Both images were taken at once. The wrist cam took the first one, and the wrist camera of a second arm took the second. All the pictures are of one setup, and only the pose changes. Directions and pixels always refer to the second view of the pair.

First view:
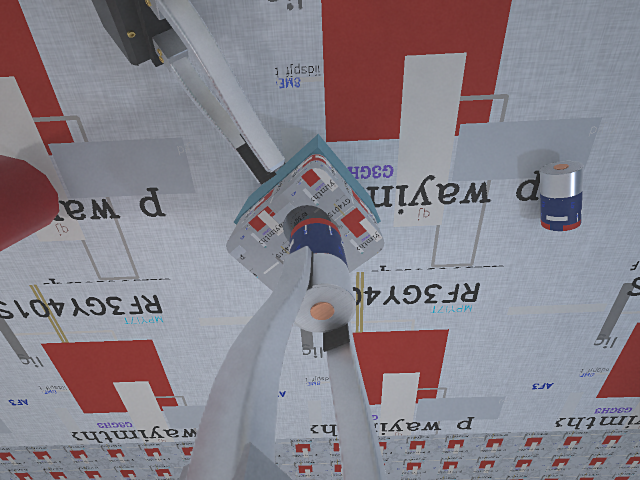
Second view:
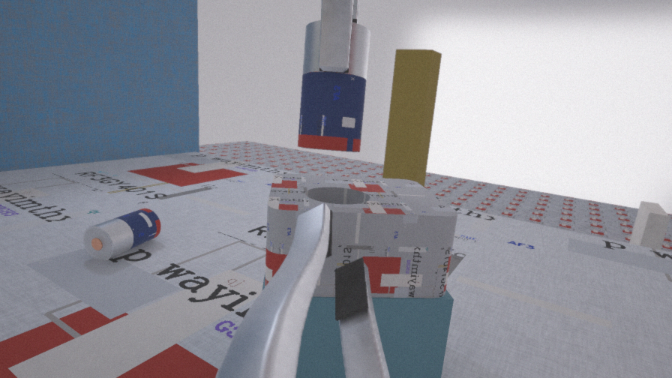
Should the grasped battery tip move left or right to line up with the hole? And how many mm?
right, 6.6 mm
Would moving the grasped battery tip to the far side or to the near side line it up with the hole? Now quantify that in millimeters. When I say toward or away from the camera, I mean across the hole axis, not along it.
near side, 0.8 mm
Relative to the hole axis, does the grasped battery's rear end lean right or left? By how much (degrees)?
0°
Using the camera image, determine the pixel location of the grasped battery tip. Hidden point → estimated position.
x=328, y=149
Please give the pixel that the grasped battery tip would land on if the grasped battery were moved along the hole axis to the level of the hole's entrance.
x=325, y=193

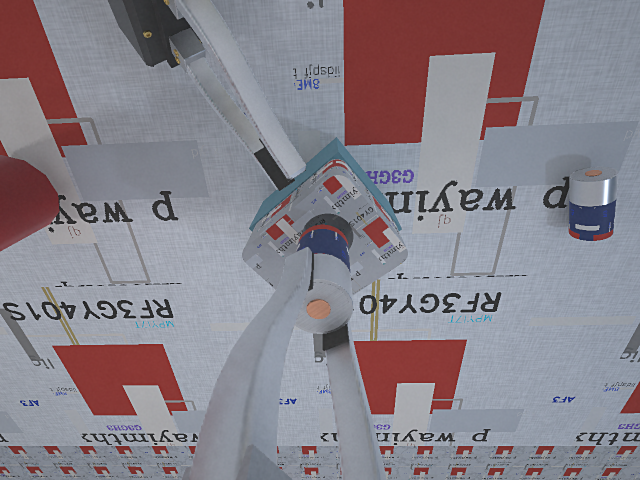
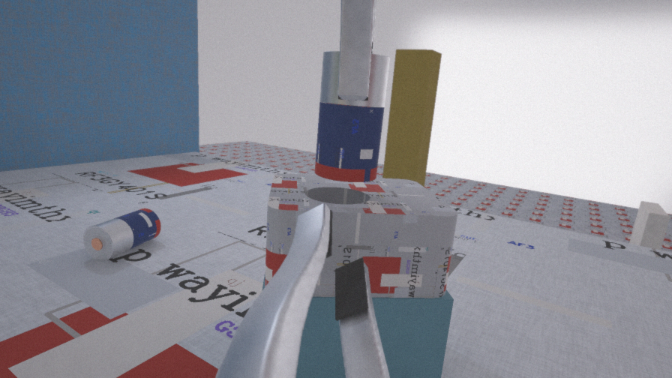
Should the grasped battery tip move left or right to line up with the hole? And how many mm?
left, 3.2 mm
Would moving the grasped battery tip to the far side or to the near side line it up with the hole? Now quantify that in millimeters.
far side, 0.2 mm
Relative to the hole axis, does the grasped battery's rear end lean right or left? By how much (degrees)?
right, 1°
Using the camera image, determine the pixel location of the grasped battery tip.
x=345, y=175
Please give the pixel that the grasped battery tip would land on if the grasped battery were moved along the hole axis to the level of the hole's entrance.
x=343, y=195

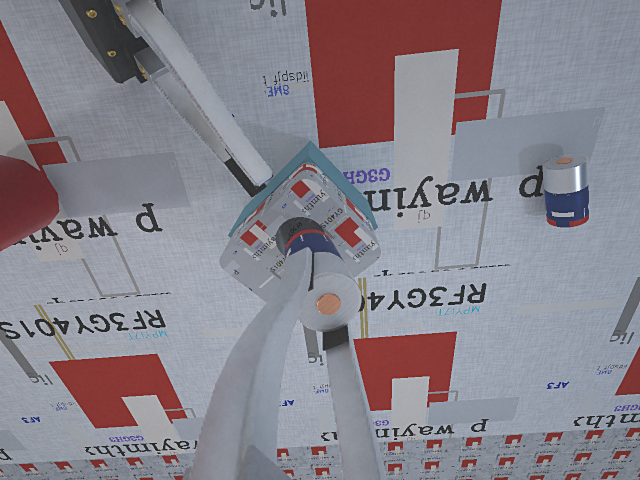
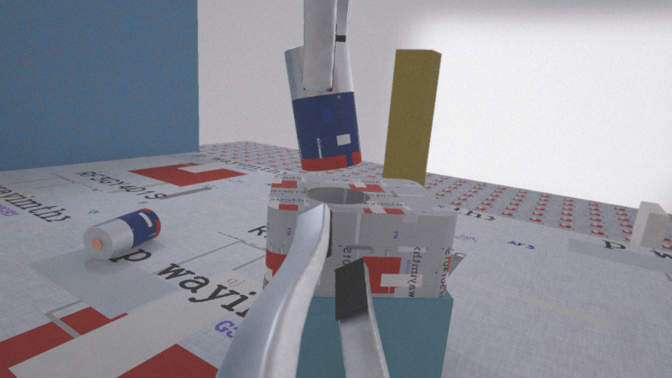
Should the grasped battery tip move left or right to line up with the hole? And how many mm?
right, 4.3 mm
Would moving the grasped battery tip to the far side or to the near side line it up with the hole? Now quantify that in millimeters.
near side, 5.1 mm
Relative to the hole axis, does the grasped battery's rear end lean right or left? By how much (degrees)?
left, 12°
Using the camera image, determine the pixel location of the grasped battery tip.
x=331, y=165
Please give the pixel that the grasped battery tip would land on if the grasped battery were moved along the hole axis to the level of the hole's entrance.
x=330, y=192
